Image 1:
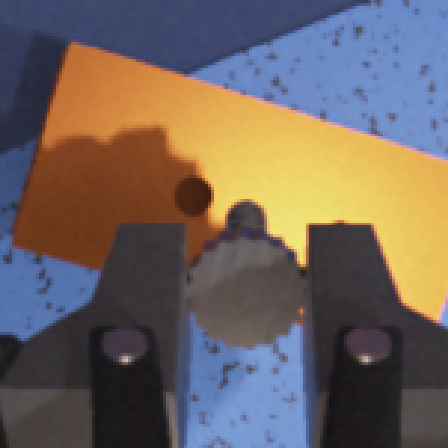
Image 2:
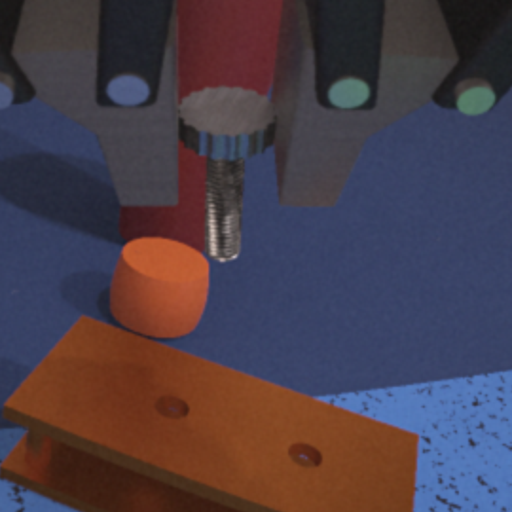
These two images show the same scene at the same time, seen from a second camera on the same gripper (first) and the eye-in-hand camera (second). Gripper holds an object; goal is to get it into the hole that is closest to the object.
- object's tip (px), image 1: x=246, y=218
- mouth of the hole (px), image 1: x=194, y=195
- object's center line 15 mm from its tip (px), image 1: x=246, y=258
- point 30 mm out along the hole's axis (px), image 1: x=228, y=214
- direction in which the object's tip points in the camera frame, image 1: [0.00, -0.38, 0.93]
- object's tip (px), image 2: x=222, y=250
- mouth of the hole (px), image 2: x=171, y=407
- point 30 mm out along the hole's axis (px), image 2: x=206, y=272
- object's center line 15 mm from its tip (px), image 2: x=225, y=176
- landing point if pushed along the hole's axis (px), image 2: x=180, y=408
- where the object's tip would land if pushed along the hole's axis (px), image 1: x=203, y=196
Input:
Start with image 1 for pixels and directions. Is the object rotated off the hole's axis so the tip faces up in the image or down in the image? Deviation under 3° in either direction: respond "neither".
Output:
up
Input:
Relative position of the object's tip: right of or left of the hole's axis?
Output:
right
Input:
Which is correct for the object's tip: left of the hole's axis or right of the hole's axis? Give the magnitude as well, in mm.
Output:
2 mm right
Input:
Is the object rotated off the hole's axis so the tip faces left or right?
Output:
right
